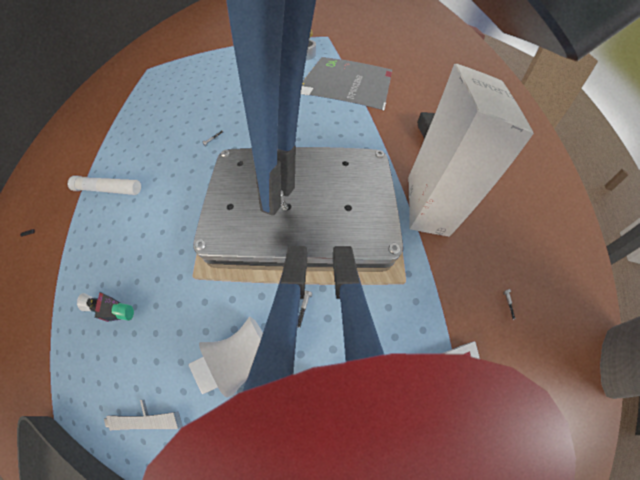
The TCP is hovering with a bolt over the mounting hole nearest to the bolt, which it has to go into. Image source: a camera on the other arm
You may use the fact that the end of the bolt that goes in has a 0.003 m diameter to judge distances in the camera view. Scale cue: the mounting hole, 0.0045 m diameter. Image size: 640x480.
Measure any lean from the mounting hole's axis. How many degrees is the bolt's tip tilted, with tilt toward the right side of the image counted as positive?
7.9°

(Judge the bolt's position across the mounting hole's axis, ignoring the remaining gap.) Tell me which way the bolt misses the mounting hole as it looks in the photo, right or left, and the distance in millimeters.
Left, 1 millimeter

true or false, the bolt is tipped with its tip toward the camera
false
